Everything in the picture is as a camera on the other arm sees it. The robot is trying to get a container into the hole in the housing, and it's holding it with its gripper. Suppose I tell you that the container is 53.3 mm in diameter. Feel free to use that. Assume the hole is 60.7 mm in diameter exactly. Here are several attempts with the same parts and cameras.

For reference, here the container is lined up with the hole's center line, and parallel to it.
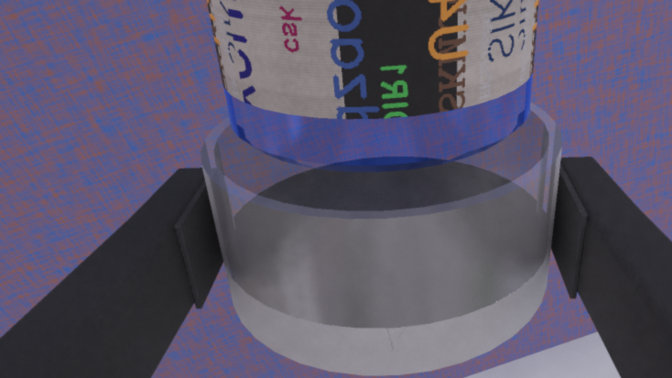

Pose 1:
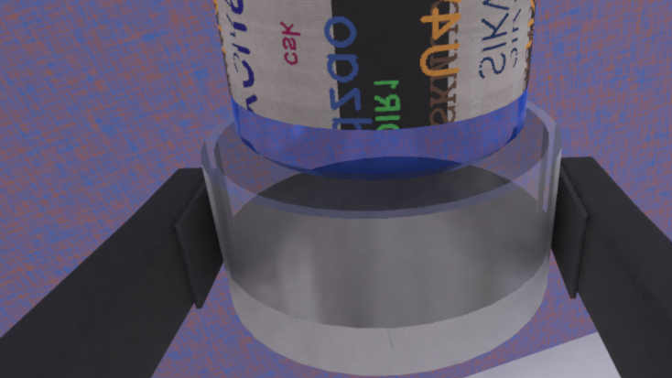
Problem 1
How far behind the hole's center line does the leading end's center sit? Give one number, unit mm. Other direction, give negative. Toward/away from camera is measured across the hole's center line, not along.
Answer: +3.0
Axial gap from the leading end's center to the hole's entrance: 0.5 mm

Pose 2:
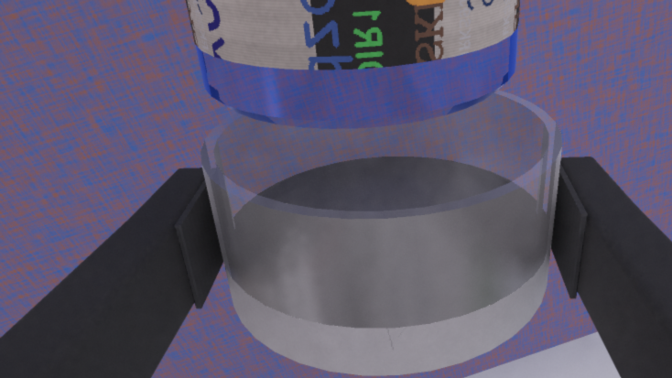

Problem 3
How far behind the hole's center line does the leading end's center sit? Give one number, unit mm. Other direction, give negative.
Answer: -0.1
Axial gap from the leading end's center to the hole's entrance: 10.6 mm

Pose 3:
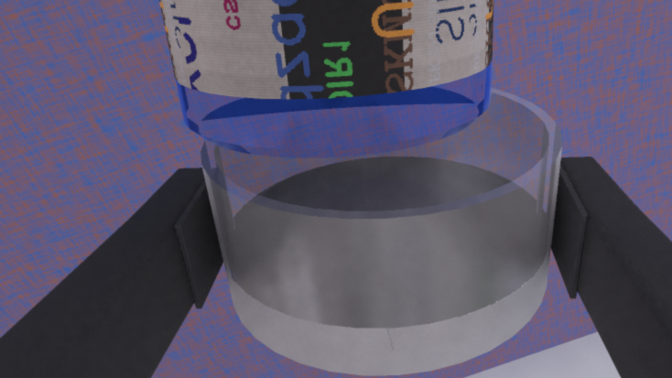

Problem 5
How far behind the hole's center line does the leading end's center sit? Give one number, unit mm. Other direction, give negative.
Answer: -0.9
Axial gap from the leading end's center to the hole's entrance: 4.4 mm

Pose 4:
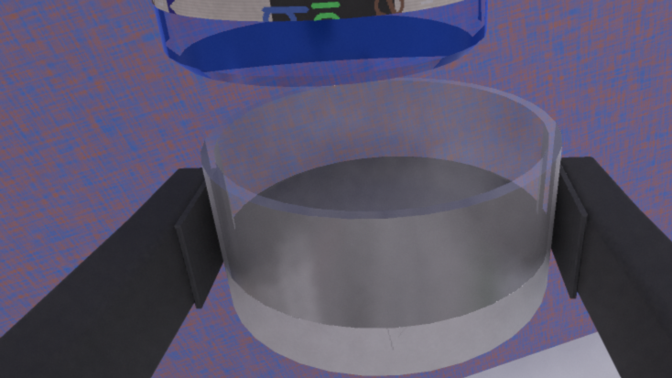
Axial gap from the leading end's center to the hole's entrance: 16.3 mm

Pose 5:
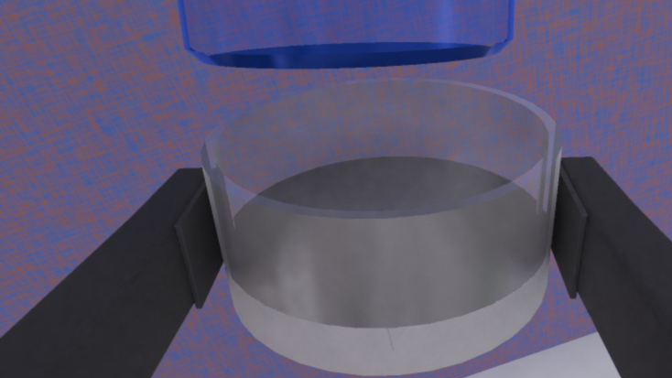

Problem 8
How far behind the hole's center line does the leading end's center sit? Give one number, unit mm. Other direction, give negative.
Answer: -2.9
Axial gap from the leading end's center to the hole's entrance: 15.4 mm

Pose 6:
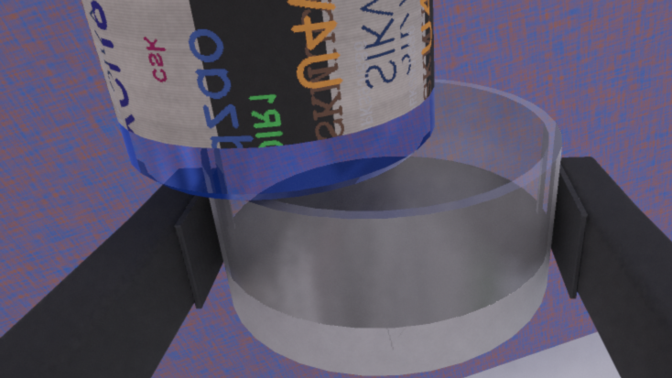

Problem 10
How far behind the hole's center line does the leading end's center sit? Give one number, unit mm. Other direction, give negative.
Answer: -0.7
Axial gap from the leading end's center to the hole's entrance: 0.8 mm

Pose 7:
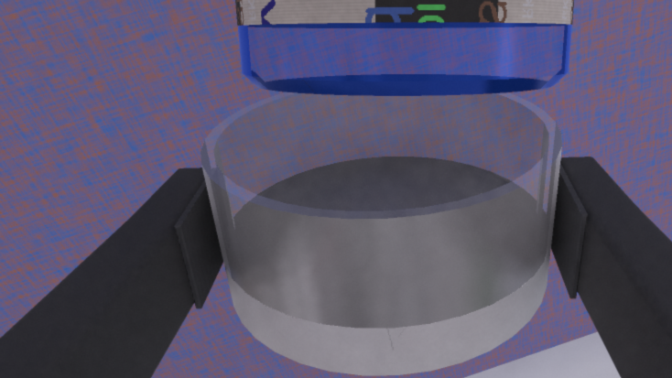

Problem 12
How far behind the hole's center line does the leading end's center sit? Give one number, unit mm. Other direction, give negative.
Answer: -5.3
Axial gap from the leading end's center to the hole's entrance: 10.6 mm
